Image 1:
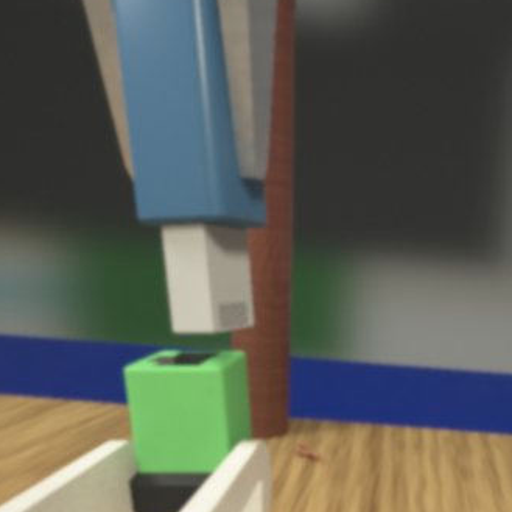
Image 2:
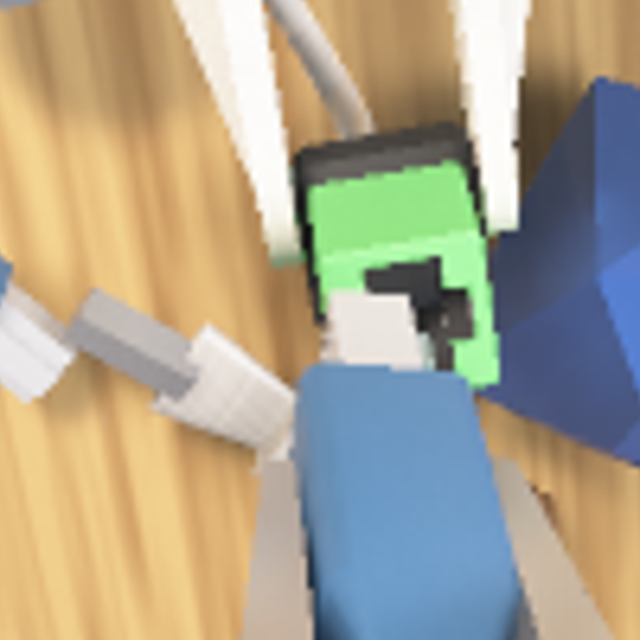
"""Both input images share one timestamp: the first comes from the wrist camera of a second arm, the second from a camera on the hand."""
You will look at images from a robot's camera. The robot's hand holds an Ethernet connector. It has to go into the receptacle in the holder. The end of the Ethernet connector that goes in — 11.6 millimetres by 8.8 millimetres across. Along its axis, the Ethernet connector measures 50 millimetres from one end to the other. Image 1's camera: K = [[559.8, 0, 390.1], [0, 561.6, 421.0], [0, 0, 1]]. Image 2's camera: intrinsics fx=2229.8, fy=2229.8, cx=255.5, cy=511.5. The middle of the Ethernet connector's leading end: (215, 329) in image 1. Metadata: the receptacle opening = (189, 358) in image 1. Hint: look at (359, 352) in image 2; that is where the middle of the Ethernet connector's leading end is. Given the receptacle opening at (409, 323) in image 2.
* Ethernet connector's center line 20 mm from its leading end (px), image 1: (203, 189)
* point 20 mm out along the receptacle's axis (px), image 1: (175, 222)
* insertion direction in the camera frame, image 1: [0.00, 0.96, 0.28]
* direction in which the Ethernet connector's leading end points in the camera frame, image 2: [-0.05, -0.54, 0.84]
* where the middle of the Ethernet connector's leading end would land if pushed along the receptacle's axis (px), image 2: (356, 328)
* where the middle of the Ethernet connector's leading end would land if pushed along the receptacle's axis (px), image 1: (218, 359)
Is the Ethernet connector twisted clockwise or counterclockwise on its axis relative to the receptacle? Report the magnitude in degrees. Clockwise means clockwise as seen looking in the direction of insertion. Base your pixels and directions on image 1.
16° clockwise
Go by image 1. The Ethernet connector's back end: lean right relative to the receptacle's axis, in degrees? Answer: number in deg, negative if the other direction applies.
0
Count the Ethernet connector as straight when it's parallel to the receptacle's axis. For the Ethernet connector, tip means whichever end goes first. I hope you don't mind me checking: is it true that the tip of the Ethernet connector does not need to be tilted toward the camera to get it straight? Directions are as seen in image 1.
Yes
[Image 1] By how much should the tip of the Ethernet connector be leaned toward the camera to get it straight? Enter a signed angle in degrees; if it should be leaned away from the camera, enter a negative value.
-2°
